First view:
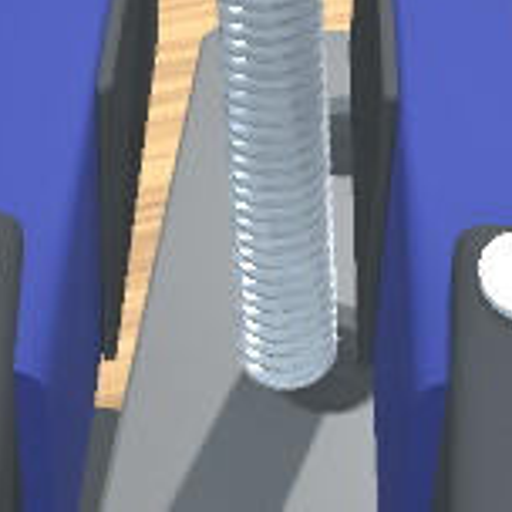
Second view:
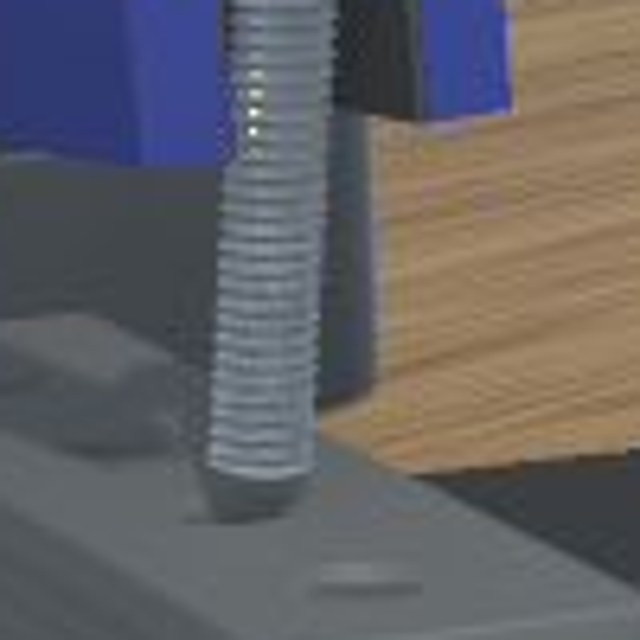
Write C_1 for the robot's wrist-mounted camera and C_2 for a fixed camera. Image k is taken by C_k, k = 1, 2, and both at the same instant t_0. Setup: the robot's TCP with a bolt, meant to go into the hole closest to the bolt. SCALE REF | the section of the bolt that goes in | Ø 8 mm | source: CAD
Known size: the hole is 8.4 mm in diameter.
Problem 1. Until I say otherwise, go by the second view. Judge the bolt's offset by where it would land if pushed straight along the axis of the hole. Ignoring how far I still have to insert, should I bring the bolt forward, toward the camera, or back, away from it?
I should bring it forward.
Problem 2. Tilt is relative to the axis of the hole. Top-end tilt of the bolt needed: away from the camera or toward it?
The top end needs tilting 3° away from the camera.
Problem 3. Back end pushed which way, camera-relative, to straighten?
Away from the camera.
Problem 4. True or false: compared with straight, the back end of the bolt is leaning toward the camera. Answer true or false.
true
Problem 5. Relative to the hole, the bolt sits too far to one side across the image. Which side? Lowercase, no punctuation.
right
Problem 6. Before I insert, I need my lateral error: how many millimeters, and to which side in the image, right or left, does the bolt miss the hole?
2.2 mm, right
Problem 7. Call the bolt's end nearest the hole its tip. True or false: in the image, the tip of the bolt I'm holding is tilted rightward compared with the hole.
False
